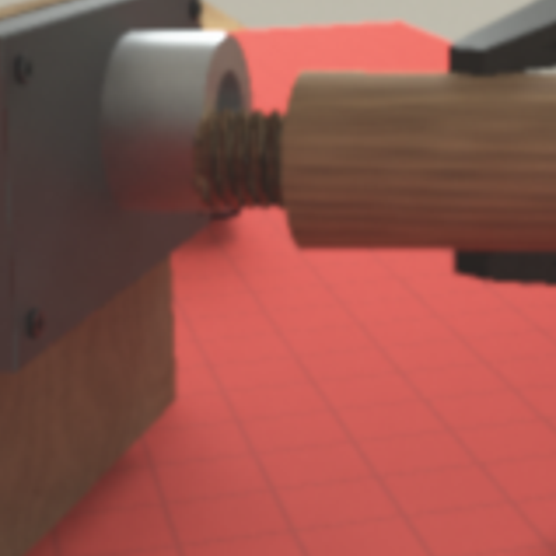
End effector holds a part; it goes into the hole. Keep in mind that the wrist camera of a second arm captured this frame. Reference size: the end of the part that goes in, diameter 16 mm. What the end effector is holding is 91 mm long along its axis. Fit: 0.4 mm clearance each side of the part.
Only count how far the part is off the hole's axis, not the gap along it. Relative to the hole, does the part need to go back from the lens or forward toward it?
Back from the lens, 12 mm.
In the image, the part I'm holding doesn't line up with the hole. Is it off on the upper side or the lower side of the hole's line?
lower
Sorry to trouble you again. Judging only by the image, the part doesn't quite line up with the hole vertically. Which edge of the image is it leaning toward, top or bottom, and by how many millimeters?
Bottom, 6 mm
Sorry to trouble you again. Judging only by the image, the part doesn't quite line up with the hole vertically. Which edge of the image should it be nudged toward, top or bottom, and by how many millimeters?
Top, 6 mm
